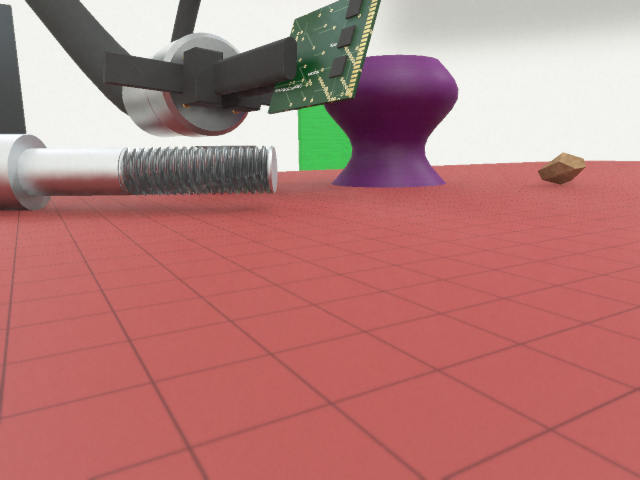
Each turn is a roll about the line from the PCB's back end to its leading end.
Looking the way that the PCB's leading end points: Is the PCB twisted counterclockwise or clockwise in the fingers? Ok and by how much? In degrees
counterclockwise, 18°
